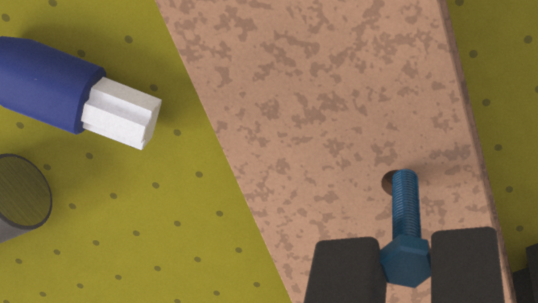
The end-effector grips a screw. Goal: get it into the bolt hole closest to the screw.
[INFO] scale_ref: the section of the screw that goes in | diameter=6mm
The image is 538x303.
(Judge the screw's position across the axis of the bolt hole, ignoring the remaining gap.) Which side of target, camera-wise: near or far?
Near.
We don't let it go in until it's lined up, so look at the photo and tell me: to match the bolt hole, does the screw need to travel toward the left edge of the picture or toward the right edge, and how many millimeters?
Toward the left edge, 1.7 mm
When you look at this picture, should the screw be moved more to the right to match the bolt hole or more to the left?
left
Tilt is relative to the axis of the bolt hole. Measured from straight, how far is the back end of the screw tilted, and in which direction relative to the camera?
2°, away from the camera
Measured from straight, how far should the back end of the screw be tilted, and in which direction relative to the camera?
2°, toward the camera
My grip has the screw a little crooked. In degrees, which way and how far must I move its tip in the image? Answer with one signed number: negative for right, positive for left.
-4°
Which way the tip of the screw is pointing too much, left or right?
It points too much to the left.
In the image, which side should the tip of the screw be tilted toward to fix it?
Right
